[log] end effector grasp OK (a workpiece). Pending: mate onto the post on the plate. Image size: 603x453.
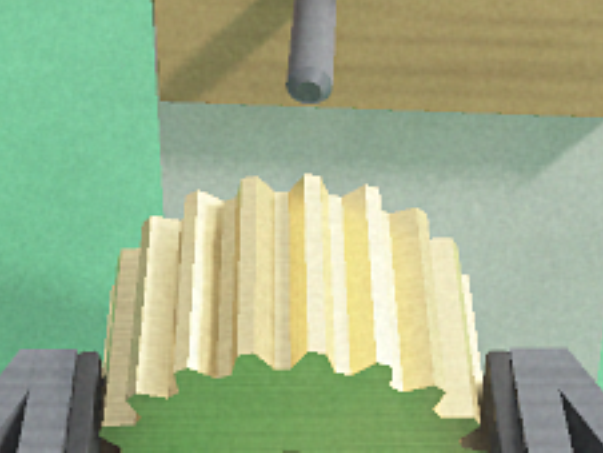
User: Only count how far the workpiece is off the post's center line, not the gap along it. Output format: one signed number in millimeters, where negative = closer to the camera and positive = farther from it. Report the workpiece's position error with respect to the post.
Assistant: -2

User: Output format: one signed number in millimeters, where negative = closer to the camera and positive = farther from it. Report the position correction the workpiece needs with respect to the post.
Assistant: 2

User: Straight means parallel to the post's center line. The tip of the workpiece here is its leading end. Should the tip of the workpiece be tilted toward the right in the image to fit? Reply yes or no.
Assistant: yes

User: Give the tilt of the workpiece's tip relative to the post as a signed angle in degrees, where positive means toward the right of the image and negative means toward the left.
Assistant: -4°

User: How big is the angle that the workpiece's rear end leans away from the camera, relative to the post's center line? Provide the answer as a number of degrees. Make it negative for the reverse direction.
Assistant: 8
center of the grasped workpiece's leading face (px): (289, 294)
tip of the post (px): (308, 92)
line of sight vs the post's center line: 38°
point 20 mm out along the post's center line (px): (300, 216)
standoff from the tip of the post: 33 mm
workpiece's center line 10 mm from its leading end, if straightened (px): (283, 383)
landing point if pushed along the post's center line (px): (306, 74)
